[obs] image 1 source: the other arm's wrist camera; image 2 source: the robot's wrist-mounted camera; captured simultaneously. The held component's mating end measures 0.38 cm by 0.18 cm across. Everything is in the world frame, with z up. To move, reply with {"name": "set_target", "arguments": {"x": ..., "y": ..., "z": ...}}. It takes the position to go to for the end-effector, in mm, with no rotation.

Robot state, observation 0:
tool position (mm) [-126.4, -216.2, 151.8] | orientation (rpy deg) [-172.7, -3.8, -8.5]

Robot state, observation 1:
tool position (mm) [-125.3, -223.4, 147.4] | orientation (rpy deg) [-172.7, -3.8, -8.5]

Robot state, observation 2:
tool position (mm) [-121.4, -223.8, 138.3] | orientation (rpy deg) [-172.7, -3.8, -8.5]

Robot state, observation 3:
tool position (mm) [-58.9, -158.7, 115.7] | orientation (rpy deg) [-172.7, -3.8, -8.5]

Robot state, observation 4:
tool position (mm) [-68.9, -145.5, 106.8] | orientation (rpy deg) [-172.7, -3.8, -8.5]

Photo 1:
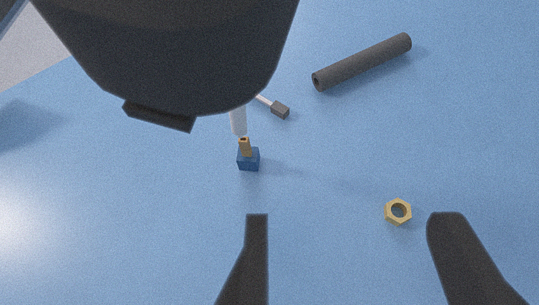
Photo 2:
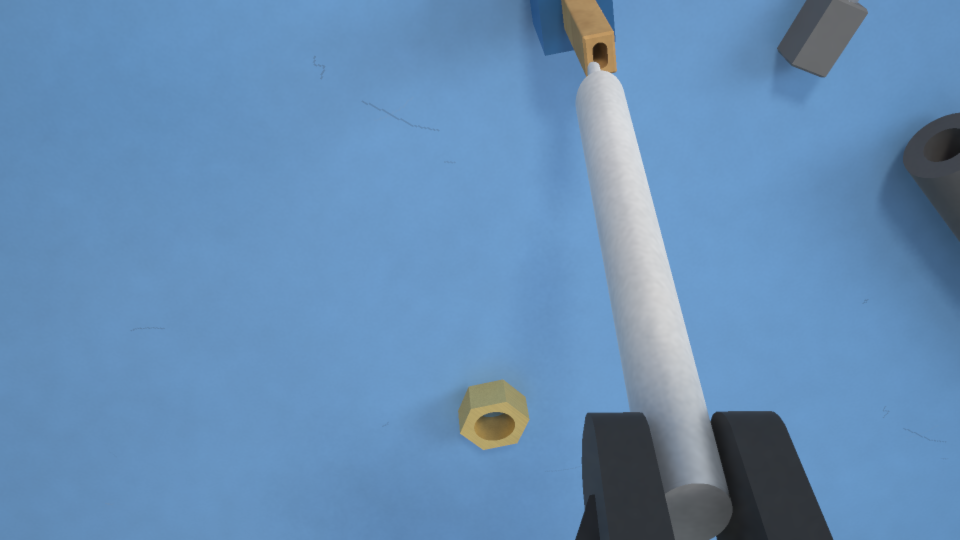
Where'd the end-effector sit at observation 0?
[-126.4, -216.2, 151.8]
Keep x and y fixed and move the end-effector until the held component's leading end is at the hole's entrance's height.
{"name": "set_target", "arguments": {"x": -68.9, "y": -145.5, "z": 100.4}}
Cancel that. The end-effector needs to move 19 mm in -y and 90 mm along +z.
{"name": "set_target", "arguments": {"x": -68.9, "y": -164.5, "z": 196.8}}
